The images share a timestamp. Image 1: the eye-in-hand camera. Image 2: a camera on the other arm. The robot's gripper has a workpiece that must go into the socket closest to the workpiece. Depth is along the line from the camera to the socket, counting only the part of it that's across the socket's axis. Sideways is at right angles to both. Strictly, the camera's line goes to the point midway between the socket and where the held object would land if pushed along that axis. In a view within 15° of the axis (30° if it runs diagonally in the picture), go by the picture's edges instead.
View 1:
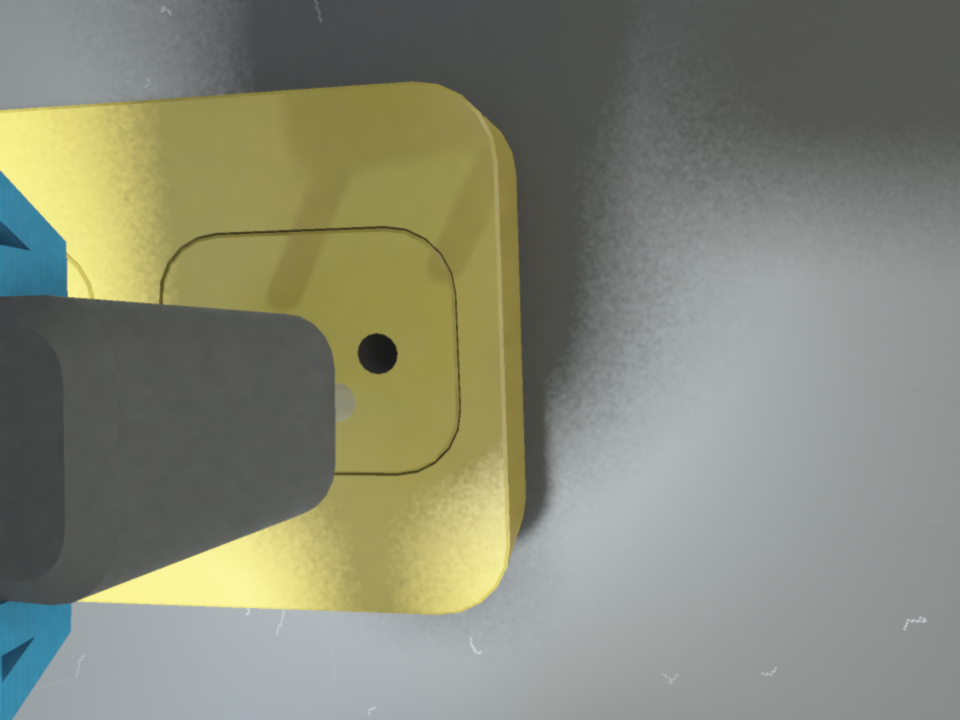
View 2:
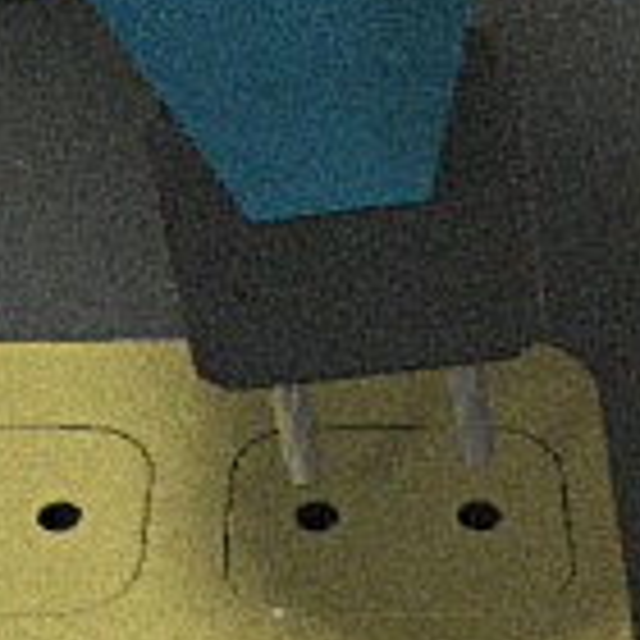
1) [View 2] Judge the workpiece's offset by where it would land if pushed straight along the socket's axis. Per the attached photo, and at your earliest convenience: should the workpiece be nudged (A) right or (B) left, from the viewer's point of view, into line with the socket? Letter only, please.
A
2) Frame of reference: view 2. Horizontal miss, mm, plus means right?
-1 mm
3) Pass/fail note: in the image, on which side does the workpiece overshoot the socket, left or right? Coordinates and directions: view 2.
Left
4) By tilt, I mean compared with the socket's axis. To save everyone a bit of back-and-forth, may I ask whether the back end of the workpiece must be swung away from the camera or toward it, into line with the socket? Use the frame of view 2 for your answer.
Toward
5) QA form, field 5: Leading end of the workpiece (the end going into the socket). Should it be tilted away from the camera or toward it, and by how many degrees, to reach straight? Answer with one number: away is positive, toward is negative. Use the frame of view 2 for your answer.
8°
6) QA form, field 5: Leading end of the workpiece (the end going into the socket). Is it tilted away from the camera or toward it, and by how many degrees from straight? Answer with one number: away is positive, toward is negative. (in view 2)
-8°
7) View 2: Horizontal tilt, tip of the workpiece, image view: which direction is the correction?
Left
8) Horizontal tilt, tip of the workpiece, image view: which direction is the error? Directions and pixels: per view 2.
Right
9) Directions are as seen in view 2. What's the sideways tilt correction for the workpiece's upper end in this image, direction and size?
Right, 8°
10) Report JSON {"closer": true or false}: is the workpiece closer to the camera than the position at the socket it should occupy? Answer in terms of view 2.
{"closer": true}
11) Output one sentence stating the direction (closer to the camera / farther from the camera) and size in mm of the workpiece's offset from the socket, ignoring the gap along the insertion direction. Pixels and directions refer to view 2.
The workpiece is 4 mm closer to the camera.
